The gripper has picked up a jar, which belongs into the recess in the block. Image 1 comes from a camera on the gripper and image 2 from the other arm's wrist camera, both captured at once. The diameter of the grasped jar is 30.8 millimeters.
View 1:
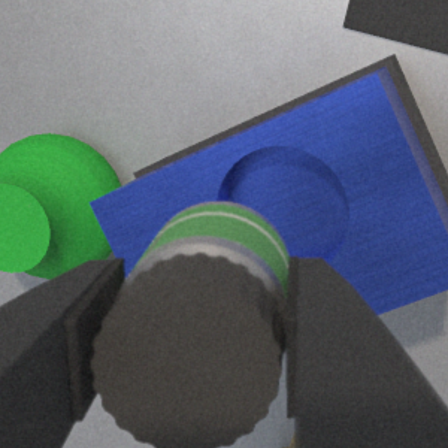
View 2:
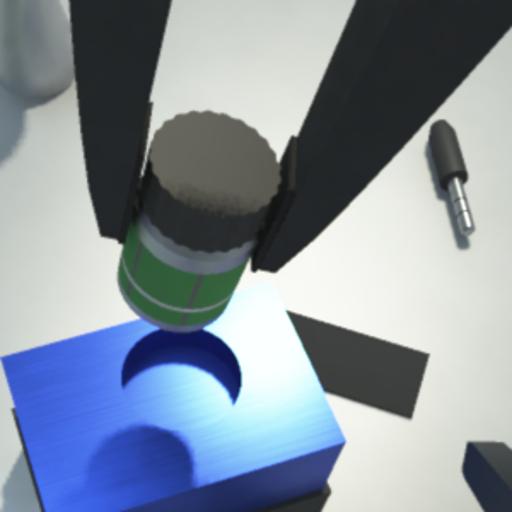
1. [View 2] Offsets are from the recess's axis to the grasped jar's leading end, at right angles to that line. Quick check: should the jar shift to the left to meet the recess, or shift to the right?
It should shift to the right.
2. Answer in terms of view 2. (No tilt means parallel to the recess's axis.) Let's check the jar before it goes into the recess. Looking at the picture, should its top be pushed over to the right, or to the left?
Left
